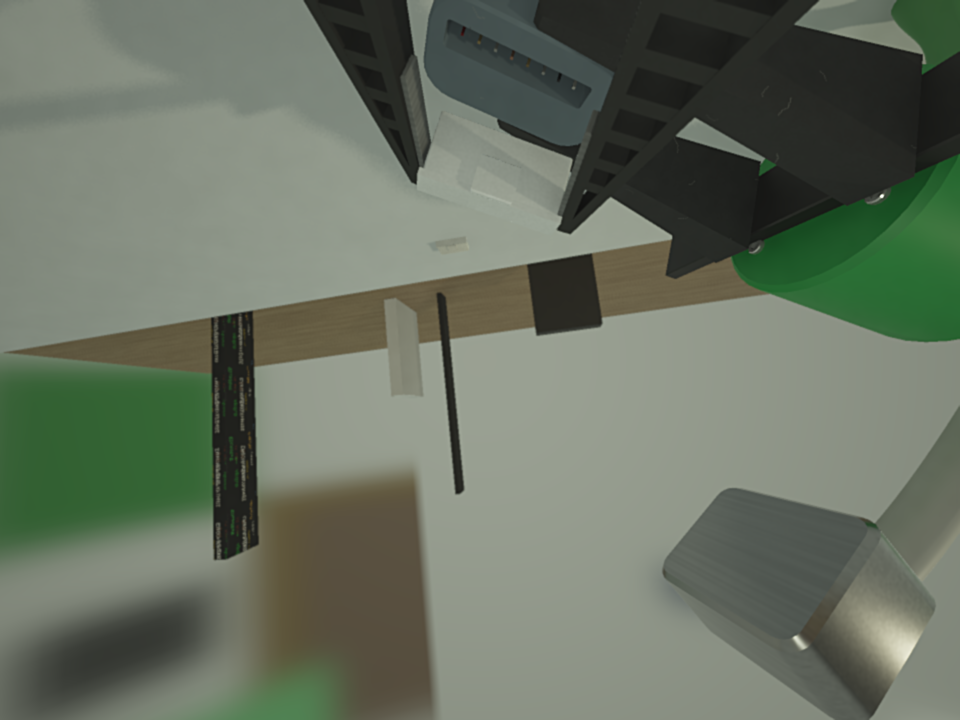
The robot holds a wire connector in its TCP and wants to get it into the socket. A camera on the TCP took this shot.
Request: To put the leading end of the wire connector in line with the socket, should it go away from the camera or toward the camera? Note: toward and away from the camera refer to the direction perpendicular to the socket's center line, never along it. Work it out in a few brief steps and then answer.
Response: Leading end at (506, 142), socket at (518, 67)
Gap along the axis ≈ 10.0 mm
Pushed straight in, it lands at (515, 111)
Its miss has a component of 42.2 px away from the camera
Scale that way ≈ 3.23 px/mm
Offset = 42.2 / 3.23 = 13.1 mm
=> Toward
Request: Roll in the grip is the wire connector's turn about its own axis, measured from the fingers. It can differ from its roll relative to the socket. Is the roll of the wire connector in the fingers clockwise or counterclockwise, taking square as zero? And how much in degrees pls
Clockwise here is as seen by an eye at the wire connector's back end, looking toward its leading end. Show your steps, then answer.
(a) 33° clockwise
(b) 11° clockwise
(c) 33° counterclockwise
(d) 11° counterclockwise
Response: Across its leading end, its midline runs from (440, 118) to (568, 165)
Square in the fingers, that would run from (441, 127) to (572, 157)
So it's rolled about 11° clockwise
=> b
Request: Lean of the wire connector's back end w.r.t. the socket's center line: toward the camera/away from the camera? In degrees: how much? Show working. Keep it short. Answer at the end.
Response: If it were straight, the wire connector would be seen about 52° from end-on
It's seen about 52° from end-on
Its back end leans 52 - 52 = 0°
=> 0°
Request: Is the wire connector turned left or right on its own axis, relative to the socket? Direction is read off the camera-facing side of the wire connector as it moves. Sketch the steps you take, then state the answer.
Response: Across its leading end, its midline runs from (440, 118) to (568, 165)
Matched to the socket, that would run from (441, 114) to (566, 168)
So it's rolled about 4° left
=> Left
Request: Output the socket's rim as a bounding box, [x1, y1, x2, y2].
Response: [442, 17, 593, 109]
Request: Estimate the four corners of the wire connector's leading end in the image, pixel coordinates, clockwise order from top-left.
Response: (441, 109), (573, 158), (564, 172), (439, 127)
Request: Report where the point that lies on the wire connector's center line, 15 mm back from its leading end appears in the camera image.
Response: (492, 191)
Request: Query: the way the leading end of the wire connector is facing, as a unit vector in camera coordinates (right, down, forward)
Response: [0.26, -0.95, 0.16]
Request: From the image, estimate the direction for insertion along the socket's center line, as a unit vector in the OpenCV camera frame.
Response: [0.26, -0.95, 0.16]
